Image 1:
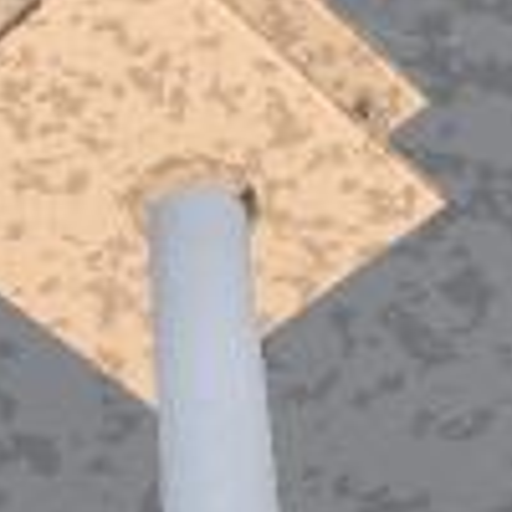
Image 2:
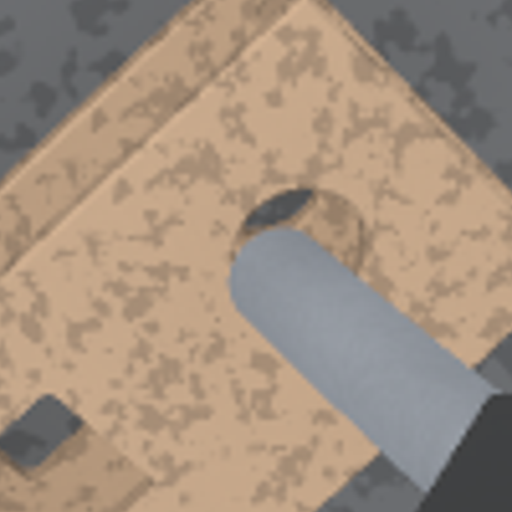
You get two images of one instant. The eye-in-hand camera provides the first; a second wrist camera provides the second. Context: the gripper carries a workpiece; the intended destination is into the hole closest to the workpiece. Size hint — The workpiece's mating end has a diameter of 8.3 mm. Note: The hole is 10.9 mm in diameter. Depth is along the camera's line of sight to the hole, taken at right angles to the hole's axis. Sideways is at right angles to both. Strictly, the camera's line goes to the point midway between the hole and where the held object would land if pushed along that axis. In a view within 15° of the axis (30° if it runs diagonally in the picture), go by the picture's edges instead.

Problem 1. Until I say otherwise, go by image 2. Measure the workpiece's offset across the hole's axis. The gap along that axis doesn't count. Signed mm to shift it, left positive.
-2.8 mm
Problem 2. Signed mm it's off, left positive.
2.8 mm
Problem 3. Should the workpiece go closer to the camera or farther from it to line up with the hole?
Farther
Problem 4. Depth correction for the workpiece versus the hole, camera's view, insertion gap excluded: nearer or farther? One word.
farther
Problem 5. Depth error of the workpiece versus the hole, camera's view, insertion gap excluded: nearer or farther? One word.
nearer
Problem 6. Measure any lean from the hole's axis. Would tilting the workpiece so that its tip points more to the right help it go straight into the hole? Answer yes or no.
yes
